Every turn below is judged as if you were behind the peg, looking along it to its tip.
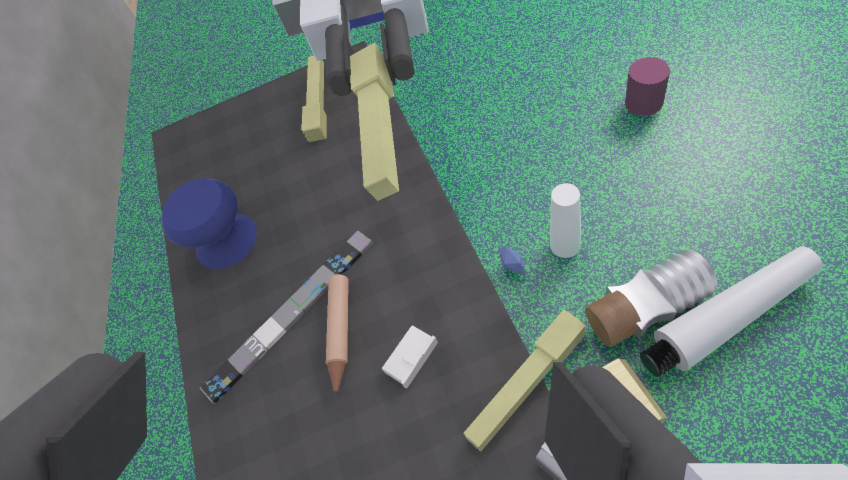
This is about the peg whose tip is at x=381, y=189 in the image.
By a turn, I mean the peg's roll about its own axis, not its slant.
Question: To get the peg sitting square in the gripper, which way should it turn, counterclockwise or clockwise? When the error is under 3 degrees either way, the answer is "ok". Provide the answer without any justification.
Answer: Counterclockwise
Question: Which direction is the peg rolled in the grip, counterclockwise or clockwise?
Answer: Clockwise
